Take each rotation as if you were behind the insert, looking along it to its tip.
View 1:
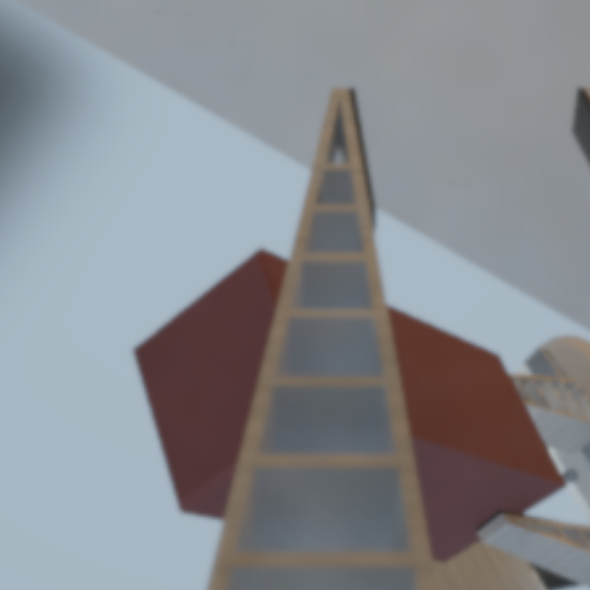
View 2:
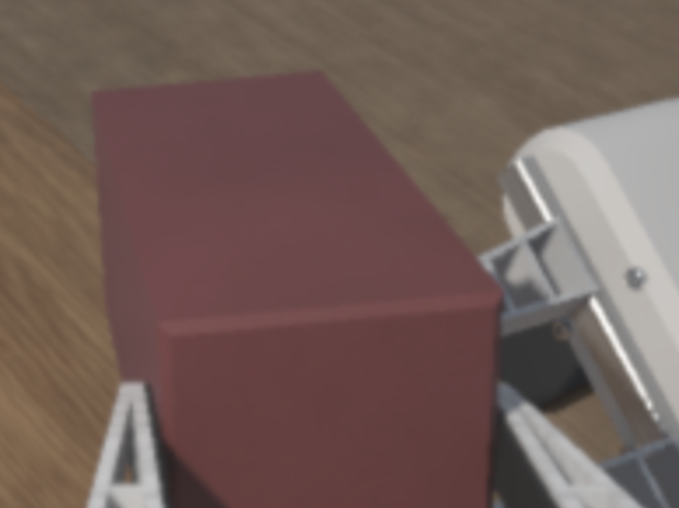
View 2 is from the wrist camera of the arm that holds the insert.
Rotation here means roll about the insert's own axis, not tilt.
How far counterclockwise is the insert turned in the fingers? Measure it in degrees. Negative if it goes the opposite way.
+5
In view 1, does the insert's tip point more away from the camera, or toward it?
toward
